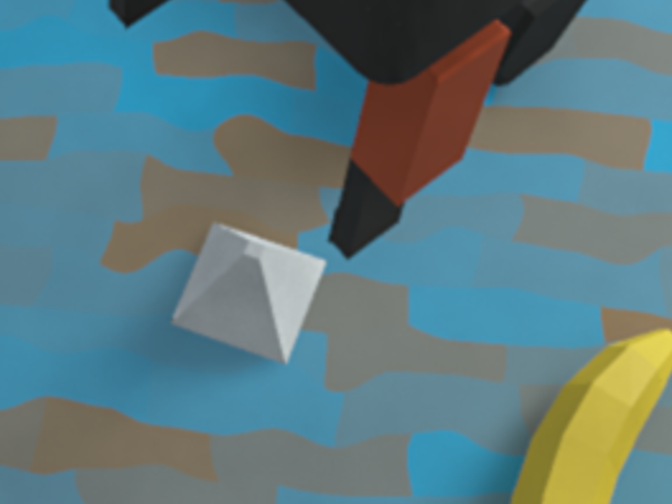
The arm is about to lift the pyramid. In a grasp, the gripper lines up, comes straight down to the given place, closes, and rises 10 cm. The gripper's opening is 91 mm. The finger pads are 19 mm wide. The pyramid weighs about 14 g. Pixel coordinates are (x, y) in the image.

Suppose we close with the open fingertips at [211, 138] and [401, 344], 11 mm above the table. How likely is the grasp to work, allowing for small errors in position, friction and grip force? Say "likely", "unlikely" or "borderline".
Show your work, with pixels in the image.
Way in: clear.
The fingers overlap it by 7 mm from their tips.
They meet a corner or a slope.
That's too steep for friction to hold.
Answer: unlikely
